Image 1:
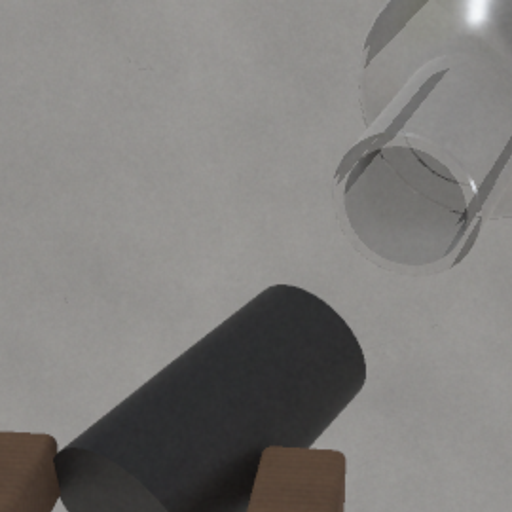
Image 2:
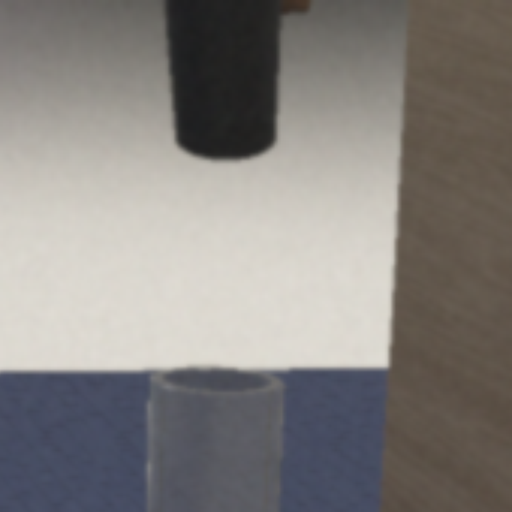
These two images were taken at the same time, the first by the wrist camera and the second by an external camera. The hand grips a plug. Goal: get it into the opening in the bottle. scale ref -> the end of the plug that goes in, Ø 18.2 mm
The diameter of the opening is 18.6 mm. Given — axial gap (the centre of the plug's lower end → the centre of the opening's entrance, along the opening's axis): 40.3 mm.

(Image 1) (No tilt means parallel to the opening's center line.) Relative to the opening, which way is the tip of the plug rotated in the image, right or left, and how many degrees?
Right, 17.5 degrees
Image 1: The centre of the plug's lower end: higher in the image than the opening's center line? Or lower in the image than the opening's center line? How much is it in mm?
0.0 mm
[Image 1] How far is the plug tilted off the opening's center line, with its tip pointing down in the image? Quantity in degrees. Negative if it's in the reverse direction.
-9.1
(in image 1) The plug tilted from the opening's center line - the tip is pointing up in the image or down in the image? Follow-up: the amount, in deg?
up, 9.1°
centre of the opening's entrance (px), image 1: (405, 207)
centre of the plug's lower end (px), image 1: (309, 343)
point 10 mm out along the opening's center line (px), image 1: (384, 236)
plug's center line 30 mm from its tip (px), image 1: (143, 498)
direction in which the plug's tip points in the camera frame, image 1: [0.53, -0.61, 0.59]
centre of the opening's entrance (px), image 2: (217, 379)
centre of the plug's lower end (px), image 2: (225, 137)
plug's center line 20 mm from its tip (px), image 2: (223, 22)
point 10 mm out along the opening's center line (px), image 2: (219, 321)
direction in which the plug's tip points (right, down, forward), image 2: [-0.04, 0.78, 0.63]
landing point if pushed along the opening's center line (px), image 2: (217, 379)
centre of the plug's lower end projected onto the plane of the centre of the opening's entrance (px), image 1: (405, 207)
